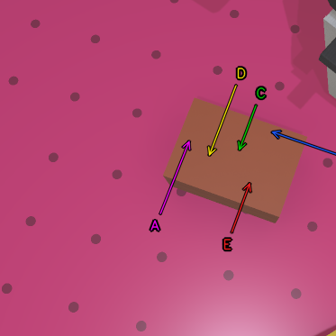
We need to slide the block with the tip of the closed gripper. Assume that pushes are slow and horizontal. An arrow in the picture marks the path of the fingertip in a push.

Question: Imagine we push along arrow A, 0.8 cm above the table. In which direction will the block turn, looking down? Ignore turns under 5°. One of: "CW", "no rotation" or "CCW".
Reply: CW
